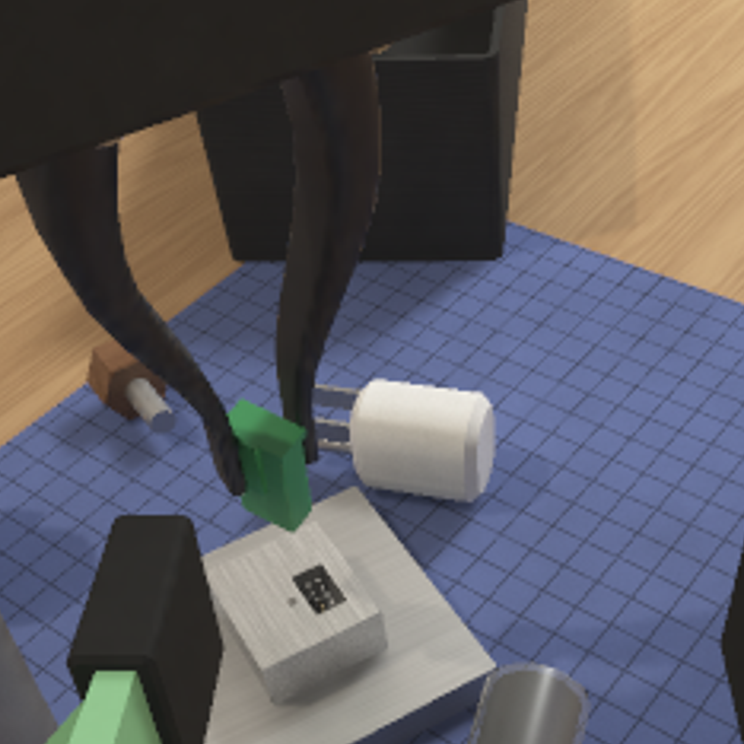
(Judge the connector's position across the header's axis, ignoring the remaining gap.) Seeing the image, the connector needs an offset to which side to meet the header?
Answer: The right

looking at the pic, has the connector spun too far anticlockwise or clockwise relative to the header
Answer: anticlockwise

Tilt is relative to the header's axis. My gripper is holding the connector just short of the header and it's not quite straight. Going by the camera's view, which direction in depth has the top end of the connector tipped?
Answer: Toward the camera

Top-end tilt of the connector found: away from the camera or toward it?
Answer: The top end is tilted 10° toward the camera.

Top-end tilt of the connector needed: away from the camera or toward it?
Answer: The top end needs tilting 10° away from the camera.

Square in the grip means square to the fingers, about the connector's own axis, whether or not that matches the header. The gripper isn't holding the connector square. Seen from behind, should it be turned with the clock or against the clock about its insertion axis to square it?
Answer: It should be turned with the clock.
